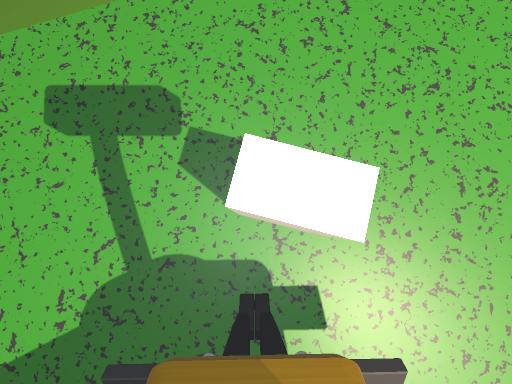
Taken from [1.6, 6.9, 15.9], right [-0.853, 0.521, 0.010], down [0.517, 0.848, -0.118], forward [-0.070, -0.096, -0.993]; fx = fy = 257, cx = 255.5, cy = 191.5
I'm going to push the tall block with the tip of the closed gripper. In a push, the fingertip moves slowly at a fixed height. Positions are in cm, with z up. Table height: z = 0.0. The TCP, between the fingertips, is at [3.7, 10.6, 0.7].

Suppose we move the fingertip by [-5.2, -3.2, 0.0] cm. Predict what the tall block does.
It slides, and turns counterclockwise by about 35° (seen from above).
